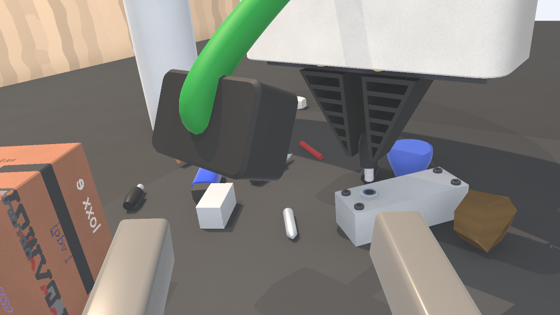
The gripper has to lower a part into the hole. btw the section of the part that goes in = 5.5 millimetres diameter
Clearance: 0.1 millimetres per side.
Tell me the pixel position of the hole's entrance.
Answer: (369, 192)

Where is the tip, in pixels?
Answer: (369, 180)

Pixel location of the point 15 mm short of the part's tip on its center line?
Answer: (368, 158)

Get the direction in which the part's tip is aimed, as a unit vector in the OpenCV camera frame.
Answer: [0.10, 0.91, 0.40]

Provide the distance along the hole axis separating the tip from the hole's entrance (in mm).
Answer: 9 mm

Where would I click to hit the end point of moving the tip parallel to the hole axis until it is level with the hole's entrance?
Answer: (369, 192)

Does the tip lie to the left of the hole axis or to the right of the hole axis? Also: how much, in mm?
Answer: 0 mm

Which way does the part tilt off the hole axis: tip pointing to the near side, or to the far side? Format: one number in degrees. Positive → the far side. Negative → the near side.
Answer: 0

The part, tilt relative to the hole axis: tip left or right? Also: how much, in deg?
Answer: 0°

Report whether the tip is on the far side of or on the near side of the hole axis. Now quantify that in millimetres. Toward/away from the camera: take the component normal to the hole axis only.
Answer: near side, 1 mm

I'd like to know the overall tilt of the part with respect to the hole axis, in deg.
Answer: 0°
